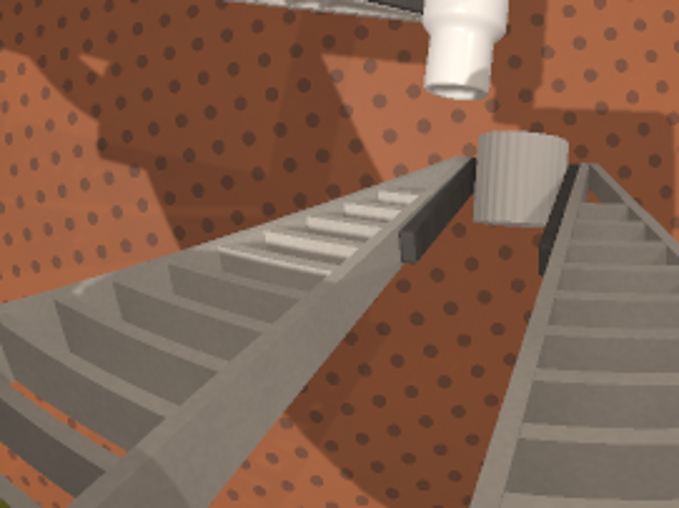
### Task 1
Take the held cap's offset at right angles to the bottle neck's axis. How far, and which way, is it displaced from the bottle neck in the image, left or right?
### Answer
13.6 mm right

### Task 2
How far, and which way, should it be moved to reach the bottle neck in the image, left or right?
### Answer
13.6 mm left

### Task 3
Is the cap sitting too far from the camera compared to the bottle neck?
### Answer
Yes
